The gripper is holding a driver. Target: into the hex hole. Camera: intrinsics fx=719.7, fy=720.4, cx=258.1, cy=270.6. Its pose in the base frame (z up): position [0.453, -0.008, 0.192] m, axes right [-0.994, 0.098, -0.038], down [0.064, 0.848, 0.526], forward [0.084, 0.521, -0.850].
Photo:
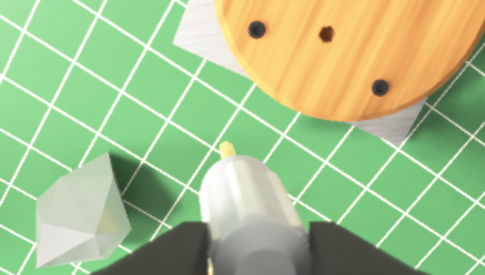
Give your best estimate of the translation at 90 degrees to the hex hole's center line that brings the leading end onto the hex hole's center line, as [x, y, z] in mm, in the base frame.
[-26.1, -23.5, -3.4]
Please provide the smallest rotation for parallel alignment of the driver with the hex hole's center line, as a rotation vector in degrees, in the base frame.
[-3, 6, 0]
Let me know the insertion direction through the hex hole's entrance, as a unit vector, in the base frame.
[0.05, 0.09, -0.99]
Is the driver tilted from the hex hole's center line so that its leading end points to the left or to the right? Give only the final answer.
left
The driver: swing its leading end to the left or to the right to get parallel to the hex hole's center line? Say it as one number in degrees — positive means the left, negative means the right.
-6.2
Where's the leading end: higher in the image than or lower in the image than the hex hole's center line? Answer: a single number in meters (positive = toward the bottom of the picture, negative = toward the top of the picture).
0.026
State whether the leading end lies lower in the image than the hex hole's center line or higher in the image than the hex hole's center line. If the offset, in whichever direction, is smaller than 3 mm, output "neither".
lower
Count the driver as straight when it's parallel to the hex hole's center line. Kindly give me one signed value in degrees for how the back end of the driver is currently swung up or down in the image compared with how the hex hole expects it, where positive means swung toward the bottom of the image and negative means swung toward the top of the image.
-3.1°
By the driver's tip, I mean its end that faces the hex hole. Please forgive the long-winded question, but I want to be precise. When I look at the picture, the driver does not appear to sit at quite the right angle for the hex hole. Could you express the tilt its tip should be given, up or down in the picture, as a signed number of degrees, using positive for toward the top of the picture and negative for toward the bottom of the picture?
+3.1°
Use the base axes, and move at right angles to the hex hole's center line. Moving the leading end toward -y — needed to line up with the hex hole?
yes
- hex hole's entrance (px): (327, 34)
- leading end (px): (226, 147)
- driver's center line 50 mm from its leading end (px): (245, 213)
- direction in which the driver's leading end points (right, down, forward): [-0.11, -0.39, 0.91]
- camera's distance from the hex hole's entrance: 17.5 cm
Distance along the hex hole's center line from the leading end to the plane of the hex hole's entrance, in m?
Can't tell exactly from nearly end-on: about 0.000 to 0.010 m. A side view would settle it.
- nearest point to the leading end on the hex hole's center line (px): (328, 35)
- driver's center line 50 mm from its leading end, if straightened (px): (216, 228)
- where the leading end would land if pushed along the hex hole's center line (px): (226, 145)
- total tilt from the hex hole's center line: 6.9°
